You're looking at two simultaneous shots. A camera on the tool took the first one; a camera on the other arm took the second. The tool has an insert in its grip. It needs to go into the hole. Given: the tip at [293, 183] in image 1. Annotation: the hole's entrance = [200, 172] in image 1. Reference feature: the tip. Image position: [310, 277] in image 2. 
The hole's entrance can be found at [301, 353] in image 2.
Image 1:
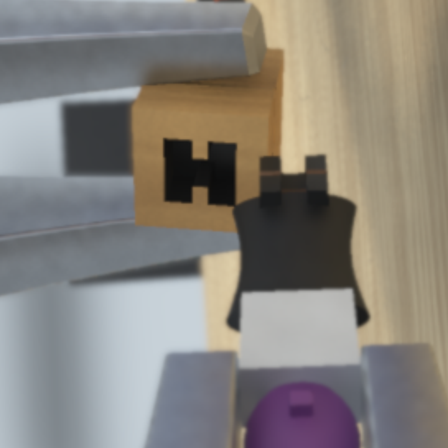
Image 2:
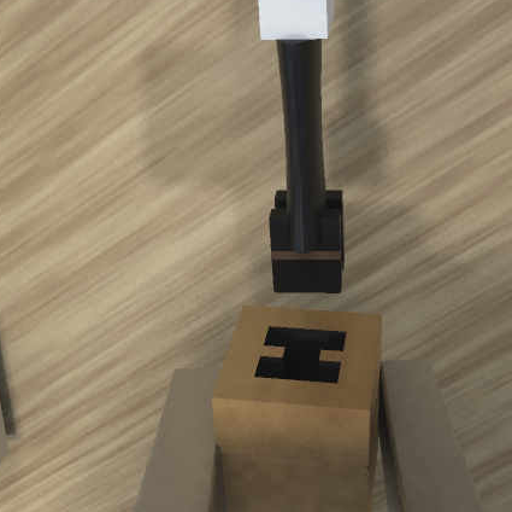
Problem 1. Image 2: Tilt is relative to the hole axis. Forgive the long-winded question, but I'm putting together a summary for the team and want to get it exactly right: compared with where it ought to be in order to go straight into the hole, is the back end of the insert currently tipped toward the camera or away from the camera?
Away
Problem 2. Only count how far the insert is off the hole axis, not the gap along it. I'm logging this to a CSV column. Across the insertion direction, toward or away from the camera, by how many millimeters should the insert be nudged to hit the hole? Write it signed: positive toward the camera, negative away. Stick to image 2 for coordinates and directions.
12.8
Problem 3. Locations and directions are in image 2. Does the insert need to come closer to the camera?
Yes.
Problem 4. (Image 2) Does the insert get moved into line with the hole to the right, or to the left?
left
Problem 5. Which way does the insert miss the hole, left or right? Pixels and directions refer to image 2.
right
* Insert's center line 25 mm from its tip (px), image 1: [296, 281]
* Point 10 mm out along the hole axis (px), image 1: [188, 210]
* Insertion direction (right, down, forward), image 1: [0.05, -0.49, 0.87]
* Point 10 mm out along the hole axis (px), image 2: [299, 285]
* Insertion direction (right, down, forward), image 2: [0.01, 0.84, 0.54]
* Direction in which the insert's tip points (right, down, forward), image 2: [0.03, 0.89, 0.45]
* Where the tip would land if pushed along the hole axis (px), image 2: [310, 292]
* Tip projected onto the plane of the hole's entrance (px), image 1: [295, 174]
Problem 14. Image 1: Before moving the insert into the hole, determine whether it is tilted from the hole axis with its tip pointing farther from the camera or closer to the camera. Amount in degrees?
3 degrees farther
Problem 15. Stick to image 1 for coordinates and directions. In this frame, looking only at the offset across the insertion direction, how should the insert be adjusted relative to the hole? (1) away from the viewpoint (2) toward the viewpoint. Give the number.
1
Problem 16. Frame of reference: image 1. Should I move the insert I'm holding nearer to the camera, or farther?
I should move it farther.
